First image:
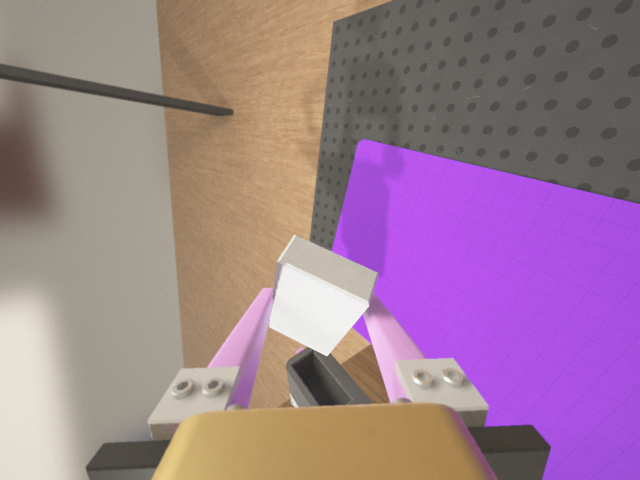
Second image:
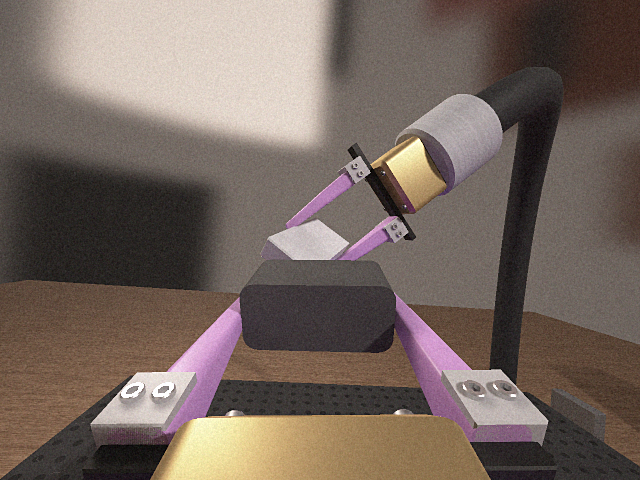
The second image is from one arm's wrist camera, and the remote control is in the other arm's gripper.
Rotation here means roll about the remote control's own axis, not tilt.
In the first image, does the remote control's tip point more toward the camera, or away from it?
away

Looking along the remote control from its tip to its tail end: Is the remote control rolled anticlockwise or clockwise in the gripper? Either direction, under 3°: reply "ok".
anticlockwise

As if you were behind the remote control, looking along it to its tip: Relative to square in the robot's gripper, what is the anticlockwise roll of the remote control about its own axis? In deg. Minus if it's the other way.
-25

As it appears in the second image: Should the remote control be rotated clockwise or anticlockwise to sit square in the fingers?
clockwise
